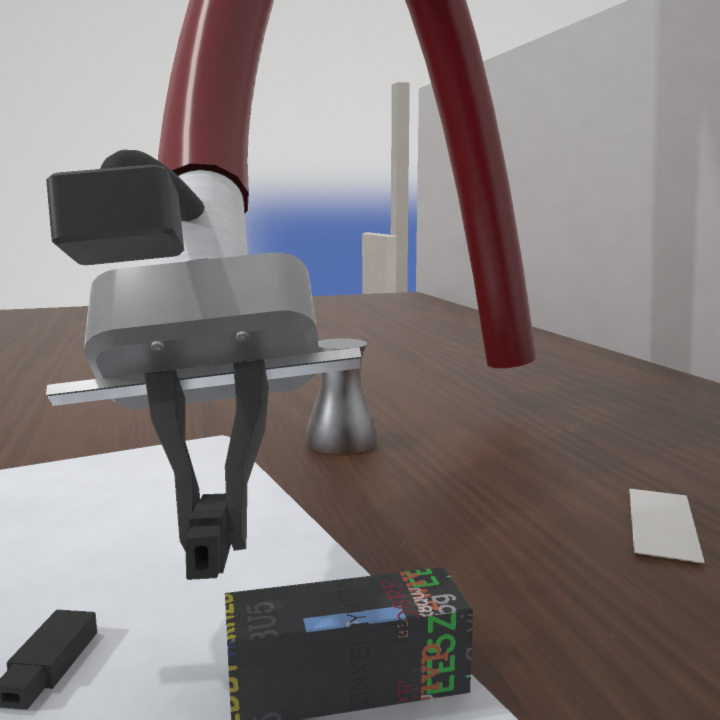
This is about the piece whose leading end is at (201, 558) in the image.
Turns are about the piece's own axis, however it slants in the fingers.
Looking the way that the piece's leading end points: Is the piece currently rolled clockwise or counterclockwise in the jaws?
Counterclockwise
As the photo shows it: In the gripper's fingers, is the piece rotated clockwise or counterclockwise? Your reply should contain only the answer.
Clockwise
